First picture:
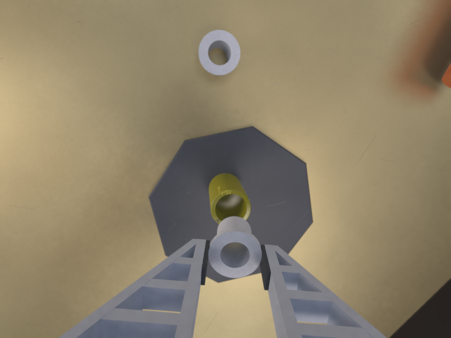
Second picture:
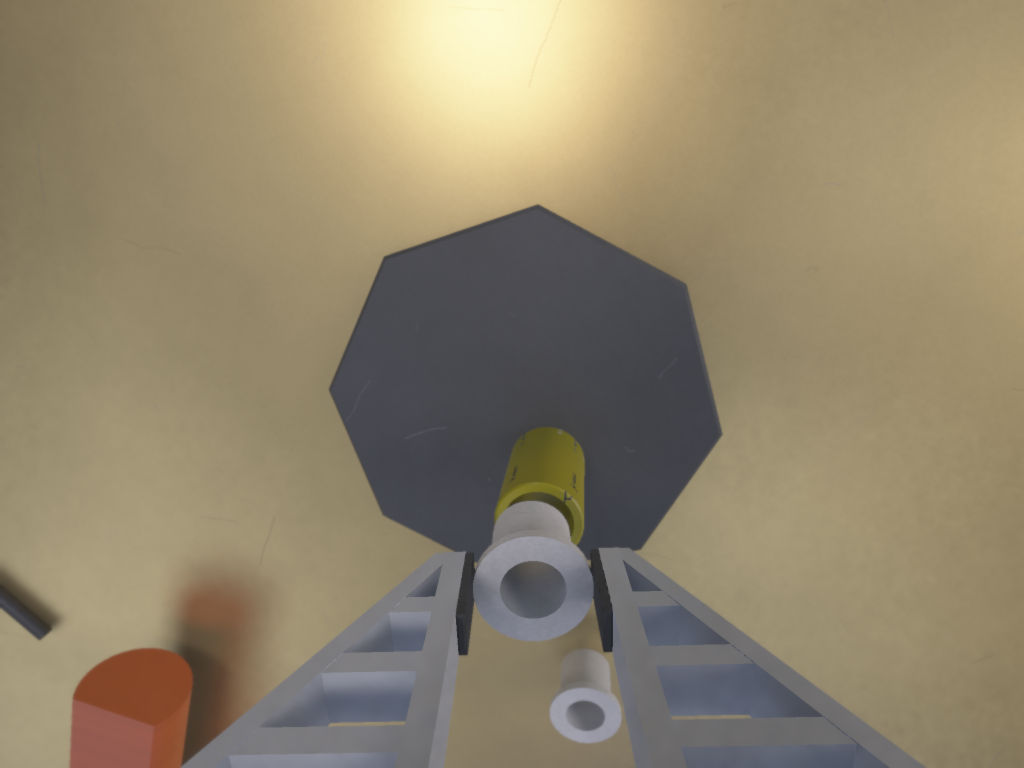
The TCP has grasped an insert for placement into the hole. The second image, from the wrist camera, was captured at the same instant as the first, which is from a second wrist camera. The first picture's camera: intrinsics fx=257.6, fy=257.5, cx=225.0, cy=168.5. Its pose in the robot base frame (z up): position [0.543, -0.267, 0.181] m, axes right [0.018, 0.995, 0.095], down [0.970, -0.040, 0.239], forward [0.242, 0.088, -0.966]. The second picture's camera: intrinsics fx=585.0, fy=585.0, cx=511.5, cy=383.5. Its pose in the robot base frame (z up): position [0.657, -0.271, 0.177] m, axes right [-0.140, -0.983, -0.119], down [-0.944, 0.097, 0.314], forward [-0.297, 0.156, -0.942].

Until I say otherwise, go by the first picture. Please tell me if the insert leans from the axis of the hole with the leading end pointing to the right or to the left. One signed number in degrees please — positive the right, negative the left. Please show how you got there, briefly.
Leading end at (234, 231)
10 mm back along its center line: (234, 244)
If it were straight, that would be at (237, 243)
The difference has a component of 2.9 px to the left
At about 2.55 px/mm, that's 2.9 / 2.55 = 1.1 mm
Its tail end leans asin(1.1 / 10) = 6° that way, so its leading end points to the right
Answer: 6
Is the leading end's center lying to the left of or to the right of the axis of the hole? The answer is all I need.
left
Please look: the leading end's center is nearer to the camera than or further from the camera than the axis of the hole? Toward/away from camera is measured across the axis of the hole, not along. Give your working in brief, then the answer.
The first picture: leading end at (234, 231), hole at (231, 209)
The second picture: leading end at (531, 535), hole at (538, 523)
Let g be the gap along the axis, d the offset away from the first picture's camera, and s the offset to the right in the first picture
s ≈ -1.5 mm
In the first picture it looks 9.6 mm out along the axis: 0.4 g + 0.92 d + 0.01 s = 9.6
In the second picture it looks 2.4 mm out along the axis: 0.53 g - 0.75 d + 0.4 s = 2.4
Solving: g = 12.7 mm, d = 4.9 mm
Answer: further
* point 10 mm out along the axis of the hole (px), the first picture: (233, 218)
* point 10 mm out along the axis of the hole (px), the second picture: (534, 550)
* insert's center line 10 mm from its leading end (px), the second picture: (532, 565)
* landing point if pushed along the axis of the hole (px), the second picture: (536, 502)
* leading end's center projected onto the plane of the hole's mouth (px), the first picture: (230, 219)
